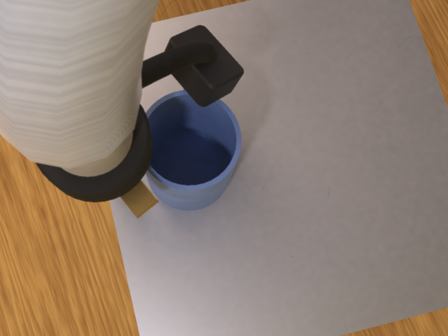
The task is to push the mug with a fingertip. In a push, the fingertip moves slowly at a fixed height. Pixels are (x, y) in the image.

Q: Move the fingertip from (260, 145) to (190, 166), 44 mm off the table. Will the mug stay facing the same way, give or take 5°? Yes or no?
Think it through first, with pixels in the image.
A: In the image, it goes mostly left.
The center of mass is at (189, 149).
The push's line passes below the center of mass.
Pushing left, below the center of mass, turns it clockwise.
Answer: No
